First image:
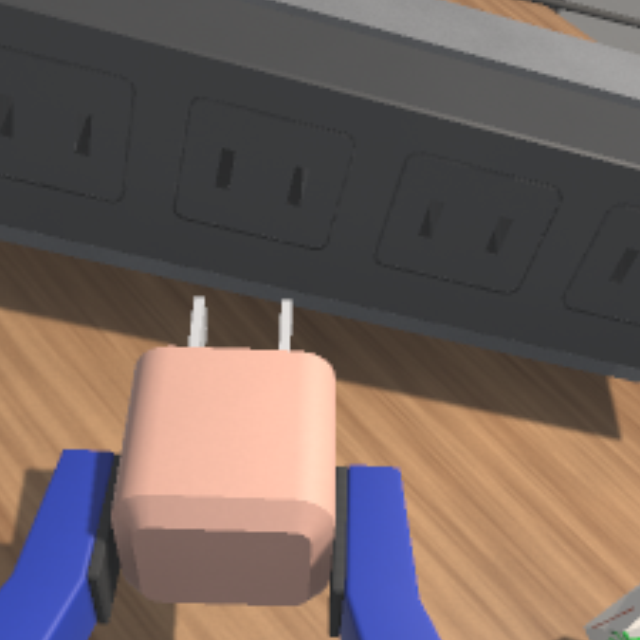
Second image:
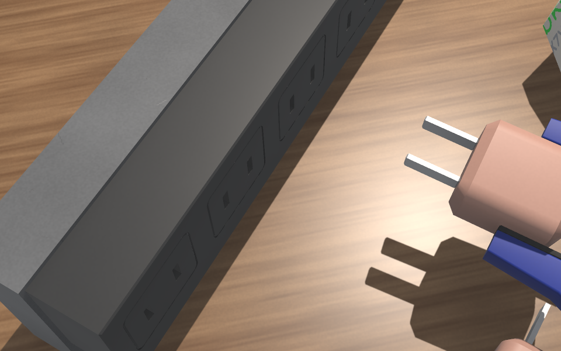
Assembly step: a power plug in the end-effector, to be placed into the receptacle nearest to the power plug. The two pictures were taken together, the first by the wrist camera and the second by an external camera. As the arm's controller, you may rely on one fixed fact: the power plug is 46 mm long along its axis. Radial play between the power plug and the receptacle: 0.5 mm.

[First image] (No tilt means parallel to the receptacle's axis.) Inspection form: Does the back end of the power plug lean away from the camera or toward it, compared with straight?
The back end leans 4.2° away from the camera.
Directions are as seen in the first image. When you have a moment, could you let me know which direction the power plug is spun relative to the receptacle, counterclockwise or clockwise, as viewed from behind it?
Counterclockwise
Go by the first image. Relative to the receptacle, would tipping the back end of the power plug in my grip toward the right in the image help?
No
